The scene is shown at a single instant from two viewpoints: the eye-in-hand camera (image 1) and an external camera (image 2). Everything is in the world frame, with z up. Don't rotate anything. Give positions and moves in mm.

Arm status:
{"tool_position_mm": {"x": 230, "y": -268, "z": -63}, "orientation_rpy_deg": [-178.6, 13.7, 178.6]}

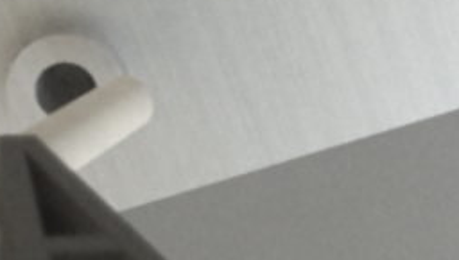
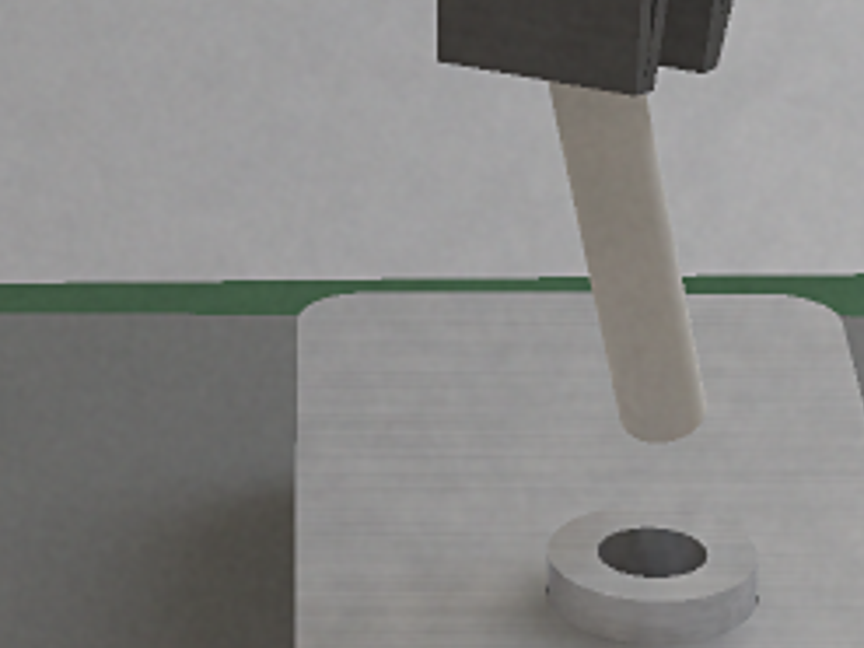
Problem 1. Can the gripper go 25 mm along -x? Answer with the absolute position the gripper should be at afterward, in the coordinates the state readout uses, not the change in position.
{"x": 205, "y": -268, "z": -63}
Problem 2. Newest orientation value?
[-178.6, 13.7, 178.6]
